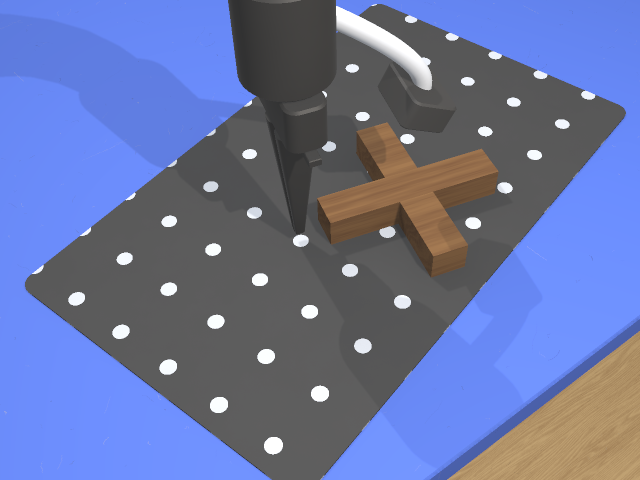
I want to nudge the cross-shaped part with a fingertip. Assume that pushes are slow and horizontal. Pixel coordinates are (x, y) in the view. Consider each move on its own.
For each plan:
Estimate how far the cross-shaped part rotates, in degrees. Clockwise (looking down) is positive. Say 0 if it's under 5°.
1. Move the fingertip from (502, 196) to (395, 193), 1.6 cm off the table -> 0
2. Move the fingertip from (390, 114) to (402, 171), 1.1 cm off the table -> -9
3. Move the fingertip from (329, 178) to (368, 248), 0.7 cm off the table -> -36
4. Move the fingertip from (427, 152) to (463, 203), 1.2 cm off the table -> 31
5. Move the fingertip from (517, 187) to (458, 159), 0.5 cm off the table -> -17
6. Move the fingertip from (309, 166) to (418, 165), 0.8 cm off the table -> 31
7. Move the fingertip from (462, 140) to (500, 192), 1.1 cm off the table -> 26
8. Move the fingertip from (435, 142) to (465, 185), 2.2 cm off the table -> 23
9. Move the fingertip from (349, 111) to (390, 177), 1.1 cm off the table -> 0
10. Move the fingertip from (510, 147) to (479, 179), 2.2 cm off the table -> 8
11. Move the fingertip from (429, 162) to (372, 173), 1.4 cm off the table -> -25
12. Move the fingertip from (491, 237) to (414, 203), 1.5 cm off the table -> 10
